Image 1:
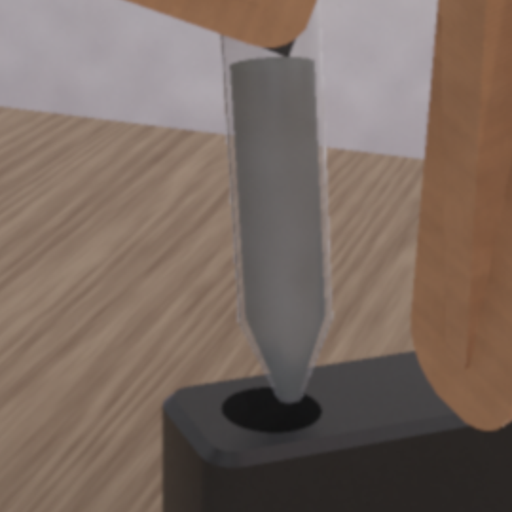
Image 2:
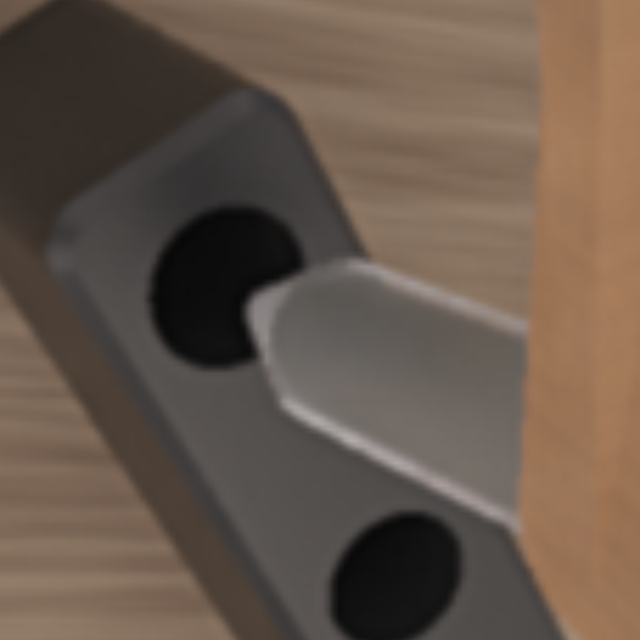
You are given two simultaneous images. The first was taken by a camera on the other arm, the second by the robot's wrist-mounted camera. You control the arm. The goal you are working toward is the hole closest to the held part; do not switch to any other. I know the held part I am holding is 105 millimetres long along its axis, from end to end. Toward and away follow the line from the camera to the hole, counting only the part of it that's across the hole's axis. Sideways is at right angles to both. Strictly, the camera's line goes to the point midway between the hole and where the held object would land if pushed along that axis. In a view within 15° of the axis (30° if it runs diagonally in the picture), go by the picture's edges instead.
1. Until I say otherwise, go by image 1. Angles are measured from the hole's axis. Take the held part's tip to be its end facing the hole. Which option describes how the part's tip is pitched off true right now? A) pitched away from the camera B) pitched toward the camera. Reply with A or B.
B
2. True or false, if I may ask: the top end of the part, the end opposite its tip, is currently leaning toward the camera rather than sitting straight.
False
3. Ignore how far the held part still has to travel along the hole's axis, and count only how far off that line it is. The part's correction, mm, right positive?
-3.0 mm
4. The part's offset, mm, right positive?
3.0 mm
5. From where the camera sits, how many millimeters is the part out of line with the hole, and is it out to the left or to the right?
3.0 mm, to the right
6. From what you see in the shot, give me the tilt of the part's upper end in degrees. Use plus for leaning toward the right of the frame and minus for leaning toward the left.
-5°
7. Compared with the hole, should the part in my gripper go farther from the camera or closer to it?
It should go closer to the camera.
